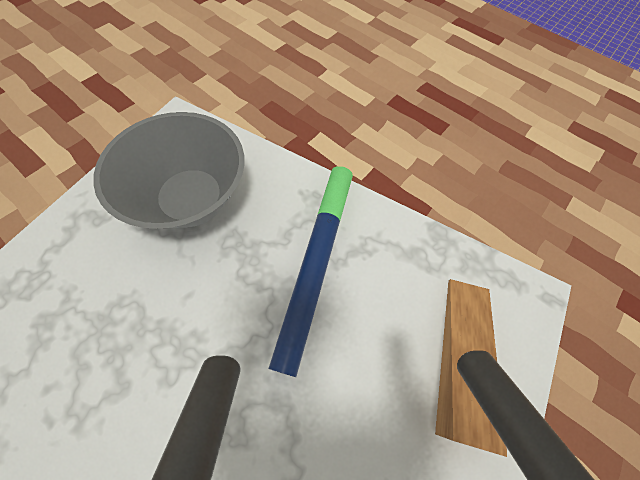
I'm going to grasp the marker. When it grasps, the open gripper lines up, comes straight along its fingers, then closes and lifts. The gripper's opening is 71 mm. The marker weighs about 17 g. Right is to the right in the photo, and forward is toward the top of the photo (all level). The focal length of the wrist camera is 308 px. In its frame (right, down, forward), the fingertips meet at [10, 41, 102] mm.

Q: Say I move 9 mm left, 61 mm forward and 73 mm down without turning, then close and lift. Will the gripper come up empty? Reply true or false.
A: false
